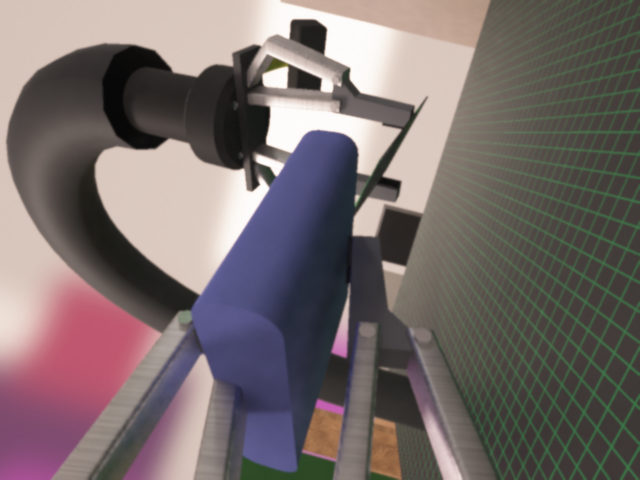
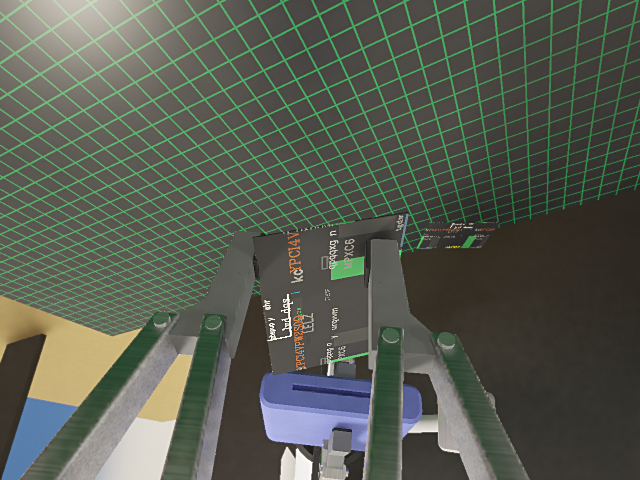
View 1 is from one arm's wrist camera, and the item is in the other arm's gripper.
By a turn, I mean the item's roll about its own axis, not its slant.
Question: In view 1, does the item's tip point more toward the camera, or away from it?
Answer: Toward
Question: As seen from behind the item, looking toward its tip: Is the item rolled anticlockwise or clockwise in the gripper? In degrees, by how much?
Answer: Anticlockwise, 19°
